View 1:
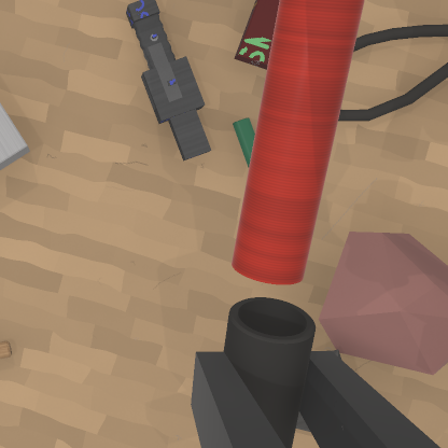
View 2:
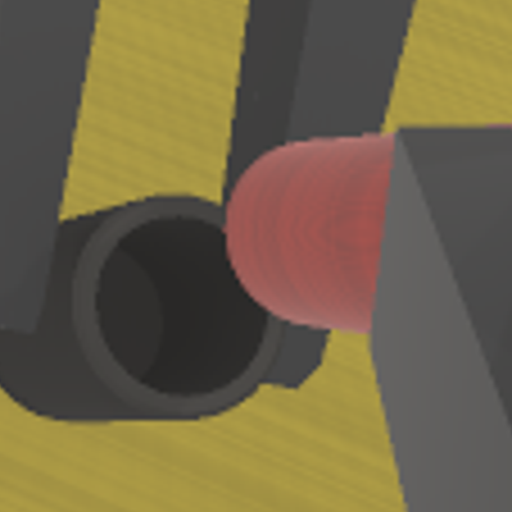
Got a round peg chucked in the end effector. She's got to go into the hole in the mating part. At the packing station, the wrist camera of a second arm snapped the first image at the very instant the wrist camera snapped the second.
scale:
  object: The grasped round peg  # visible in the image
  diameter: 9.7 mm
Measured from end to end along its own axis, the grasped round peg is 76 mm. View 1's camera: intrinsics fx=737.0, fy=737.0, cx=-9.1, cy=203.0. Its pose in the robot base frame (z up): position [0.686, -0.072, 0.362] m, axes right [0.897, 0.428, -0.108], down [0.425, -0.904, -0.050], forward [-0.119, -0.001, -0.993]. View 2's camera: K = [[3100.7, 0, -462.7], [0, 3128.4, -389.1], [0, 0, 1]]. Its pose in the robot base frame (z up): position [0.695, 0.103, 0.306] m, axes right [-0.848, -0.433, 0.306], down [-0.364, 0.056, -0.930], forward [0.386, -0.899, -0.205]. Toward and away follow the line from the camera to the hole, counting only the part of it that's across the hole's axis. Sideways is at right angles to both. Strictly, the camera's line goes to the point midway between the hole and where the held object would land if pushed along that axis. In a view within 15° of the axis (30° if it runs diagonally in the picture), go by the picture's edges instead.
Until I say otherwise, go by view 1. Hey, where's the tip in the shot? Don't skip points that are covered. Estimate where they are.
[267, 269]

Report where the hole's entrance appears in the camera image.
[272, 317]

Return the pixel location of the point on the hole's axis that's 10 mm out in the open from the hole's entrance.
[281, 260]

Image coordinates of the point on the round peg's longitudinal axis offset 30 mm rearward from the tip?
[309, 56]

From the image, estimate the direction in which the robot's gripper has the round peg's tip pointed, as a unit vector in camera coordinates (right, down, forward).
[-0.06, 0.94, 0.34]

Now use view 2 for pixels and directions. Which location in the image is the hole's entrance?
[181, 305]

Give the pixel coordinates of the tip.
[315, 233]

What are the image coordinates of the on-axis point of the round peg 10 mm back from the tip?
[363, 234]

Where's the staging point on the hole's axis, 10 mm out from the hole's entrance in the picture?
[234, 298]

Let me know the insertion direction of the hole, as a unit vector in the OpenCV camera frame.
[-0.08, 0.25, 0.96]

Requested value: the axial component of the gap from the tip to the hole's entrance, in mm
11 mm

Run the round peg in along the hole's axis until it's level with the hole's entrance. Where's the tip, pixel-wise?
[254, 244]

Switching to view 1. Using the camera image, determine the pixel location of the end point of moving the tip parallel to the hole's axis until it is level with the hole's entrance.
[256, 333]

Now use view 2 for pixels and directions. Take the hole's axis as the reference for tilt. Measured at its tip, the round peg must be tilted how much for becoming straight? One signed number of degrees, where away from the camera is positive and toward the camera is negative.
-5°

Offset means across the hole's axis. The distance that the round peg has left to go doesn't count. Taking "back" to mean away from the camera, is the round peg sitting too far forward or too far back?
too far back

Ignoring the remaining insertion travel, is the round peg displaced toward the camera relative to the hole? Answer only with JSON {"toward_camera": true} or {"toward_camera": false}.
{"toward_camera": false}

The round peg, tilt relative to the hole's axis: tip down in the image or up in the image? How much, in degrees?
up, 3 degrees

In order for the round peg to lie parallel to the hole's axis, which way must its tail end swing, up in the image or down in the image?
up

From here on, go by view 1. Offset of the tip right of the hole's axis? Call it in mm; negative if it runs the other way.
-2

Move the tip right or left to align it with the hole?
right

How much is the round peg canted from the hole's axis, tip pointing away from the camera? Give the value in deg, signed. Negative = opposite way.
-6
